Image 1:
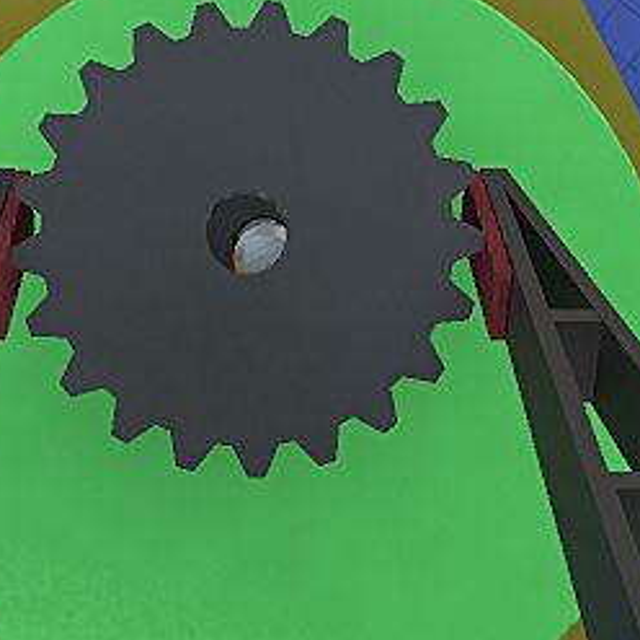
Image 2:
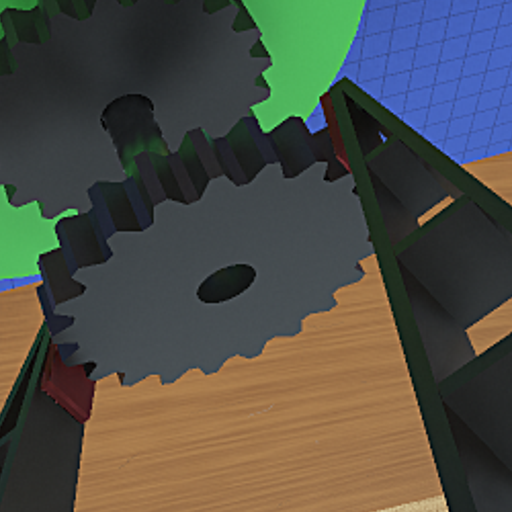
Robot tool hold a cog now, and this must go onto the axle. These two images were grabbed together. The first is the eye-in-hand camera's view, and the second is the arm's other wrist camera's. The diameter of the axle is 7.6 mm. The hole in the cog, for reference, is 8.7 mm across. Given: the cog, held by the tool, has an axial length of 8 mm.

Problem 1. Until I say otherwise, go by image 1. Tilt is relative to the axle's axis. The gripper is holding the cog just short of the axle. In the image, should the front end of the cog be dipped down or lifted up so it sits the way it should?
up
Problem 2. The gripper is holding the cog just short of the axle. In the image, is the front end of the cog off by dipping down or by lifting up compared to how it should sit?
down
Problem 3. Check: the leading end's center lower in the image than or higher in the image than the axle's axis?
higher
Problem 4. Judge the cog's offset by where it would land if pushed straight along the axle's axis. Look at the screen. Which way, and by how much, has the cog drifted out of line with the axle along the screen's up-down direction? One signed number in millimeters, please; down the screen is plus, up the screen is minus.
-2.8 mm
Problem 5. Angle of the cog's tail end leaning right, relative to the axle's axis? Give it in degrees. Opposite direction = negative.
1
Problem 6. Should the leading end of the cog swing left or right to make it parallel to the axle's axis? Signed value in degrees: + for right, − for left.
1
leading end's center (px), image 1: (246, 234)
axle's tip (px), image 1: (267, 258)
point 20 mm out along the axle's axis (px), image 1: (270, 268)
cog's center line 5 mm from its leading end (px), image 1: (247, 232)
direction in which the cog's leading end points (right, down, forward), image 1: [-0.02, 0.17, 0.99]
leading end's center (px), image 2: (205, 238)
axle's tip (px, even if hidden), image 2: (175, 226)
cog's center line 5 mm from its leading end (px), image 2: (218, 266)
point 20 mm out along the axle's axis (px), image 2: (224, 340)
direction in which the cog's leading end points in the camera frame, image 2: [-0.36, -0.70, 0.62]
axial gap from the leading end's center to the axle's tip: 2.9 mm
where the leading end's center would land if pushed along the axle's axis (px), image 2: (198, 223)
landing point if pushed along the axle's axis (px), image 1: (246, 233)
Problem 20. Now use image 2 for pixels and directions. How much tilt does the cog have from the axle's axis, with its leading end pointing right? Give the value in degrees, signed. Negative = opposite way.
0
